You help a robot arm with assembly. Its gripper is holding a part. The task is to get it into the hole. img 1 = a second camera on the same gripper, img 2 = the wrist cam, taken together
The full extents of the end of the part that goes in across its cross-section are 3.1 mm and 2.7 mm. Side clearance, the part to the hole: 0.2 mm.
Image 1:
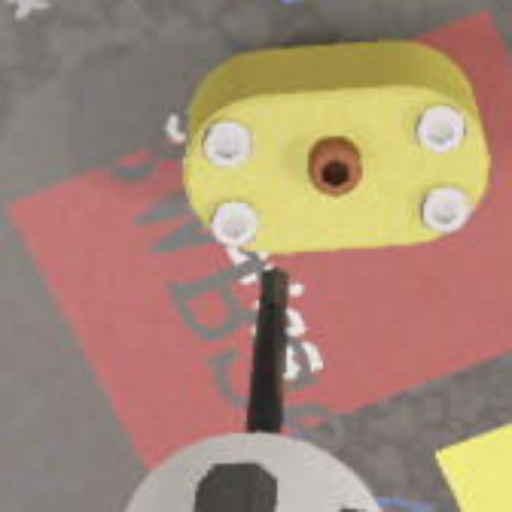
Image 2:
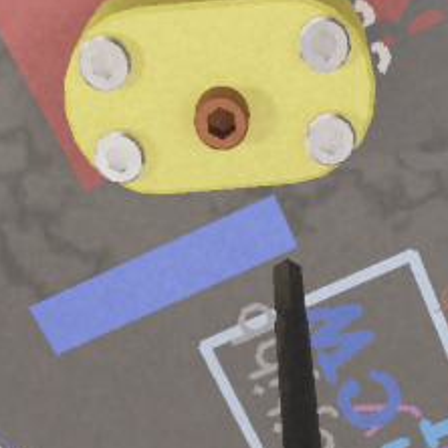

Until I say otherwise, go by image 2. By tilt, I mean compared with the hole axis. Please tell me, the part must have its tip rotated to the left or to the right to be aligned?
To the right.

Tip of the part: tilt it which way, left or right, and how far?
2° to the right

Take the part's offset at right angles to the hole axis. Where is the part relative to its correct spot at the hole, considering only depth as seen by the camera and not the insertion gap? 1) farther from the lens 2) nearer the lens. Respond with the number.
1

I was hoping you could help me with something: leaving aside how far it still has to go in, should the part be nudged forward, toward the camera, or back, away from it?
forward
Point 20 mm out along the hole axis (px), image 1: (341, 251)

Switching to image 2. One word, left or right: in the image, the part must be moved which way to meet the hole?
left
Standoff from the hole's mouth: 35.1 mm
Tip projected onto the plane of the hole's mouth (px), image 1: (272, 138)
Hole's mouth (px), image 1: (335, 173)
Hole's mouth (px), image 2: (221, 123)
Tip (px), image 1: (275, 279)
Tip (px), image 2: (286, 272)
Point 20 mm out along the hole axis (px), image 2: (214, 177)

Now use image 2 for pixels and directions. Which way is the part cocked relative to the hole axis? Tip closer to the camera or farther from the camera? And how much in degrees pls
Closer, 6°
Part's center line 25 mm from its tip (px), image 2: (299, 413)
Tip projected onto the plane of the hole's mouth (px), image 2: (285, 162)

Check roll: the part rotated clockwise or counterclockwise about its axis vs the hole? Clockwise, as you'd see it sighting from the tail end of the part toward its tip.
Clockwise

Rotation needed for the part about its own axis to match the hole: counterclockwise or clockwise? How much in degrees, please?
Counterclockwise, 7°

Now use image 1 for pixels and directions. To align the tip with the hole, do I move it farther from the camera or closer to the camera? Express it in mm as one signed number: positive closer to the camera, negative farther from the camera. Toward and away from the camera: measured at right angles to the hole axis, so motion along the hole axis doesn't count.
-4.7

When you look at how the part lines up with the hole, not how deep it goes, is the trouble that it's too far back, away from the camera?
No
